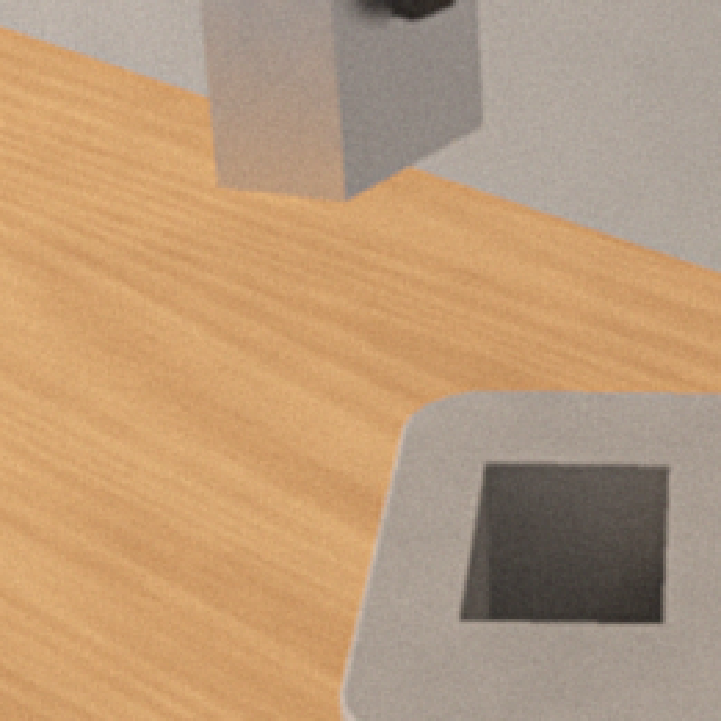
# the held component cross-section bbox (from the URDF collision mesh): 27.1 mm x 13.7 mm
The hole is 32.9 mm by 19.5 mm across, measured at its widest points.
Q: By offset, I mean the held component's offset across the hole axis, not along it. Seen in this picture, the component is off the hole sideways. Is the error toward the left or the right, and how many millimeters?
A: Toward the left, 19.8 mm
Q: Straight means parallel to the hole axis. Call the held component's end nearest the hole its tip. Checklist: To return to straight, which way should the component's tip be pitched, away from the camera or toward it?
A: The tip should be pitched 5° away from the camera.
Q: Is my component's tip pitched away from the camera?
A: No.
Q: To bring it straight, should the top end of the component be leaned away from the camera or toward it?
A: Lean it 5 degrees toward the camera.
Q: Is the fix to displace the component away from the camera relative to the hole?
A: No
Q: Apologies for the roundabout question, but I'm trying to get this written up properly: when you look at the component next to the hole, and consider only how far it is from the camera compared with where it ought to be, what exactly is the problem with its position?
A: It's too far from the camera
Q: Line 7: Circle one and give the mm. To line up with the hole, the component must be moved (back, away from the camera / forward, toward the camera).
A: Forward, toward the camera, 8.9 mm
